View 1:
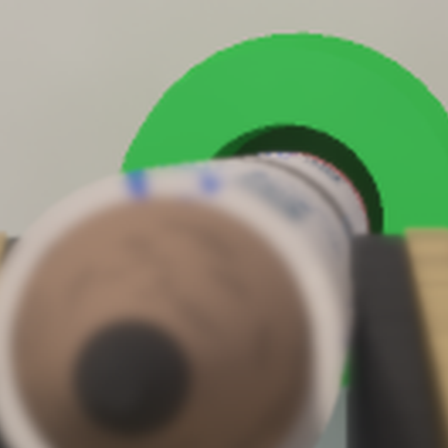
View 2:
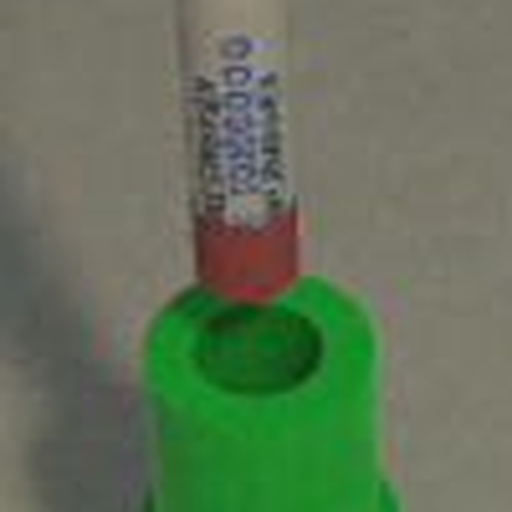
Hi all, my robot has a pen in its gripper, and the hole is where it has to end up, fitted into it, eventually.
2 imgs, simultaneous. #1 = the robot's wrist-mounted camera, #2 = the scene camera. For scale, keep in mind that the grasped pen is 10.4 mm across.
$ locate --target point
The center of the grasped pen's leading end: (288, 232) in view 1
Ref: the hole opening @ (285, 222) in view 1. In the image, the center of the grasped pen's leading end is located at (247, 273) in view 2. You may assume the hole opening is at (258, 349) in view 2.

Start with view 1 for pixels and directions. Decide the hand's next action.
It's lined up and straight, so push it straight in.
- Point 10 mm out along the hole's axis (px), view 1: (279, 227)
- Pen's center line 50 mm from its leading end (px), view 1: (247, 270)
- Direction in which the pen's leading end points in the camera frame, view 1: [0.04, -0.04, 1.00]
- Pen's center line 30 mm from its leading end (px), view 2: (232, 36)
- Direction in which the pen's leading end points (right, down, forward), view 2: [0.02, 0.60, 0.80]
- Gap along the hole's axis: 10 mm
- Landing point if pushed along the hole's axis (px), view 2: (252, 347)
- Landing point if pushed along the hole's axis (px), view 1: (293, 227)
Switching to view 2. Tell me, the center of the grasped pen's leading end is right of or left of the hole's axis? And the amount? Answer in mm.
Left, 1 mm
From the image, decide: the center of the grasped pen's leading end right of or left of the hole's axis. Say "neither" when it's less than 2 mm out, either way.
neither
